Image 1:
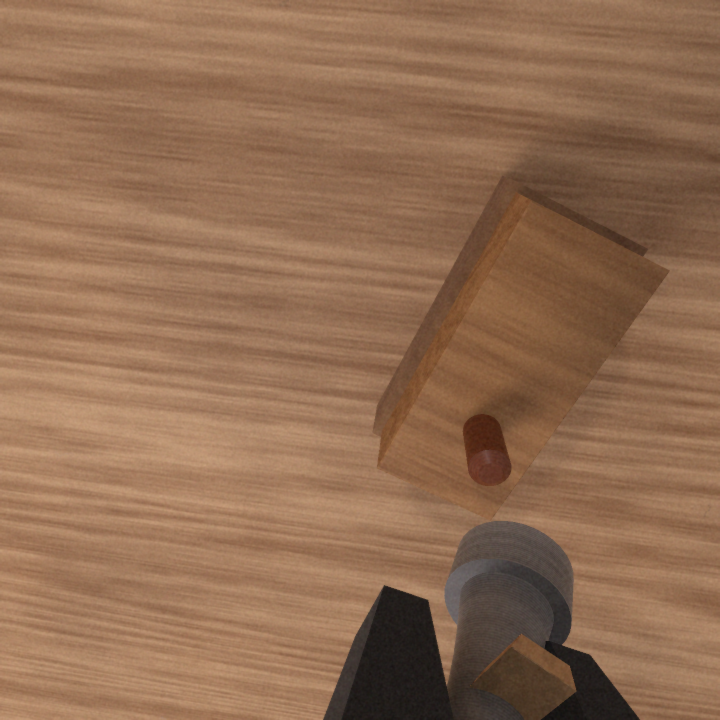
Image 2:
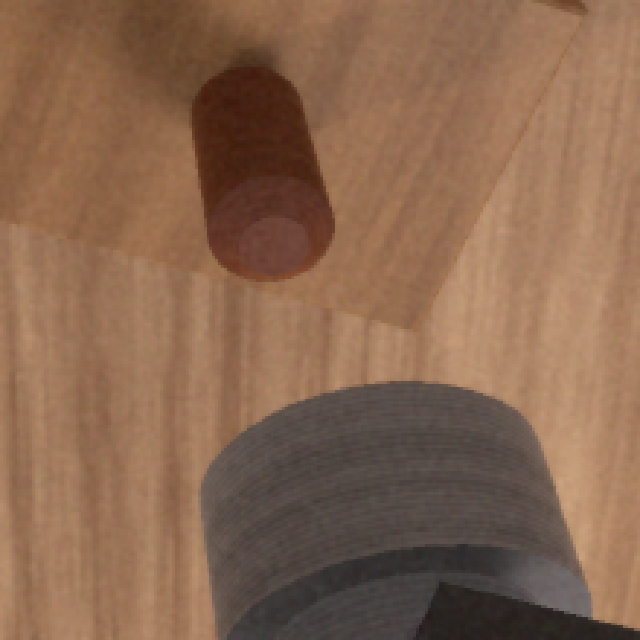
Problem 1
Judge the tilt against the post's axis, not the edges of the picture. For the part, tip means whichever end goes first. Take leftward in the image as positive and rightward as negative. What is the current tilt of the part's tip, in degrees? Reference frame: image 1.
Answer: -15.7°
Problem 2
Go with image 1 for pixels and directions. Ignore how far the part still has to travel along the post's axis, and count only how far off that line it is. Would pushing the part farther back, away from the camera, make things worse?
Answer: Yes
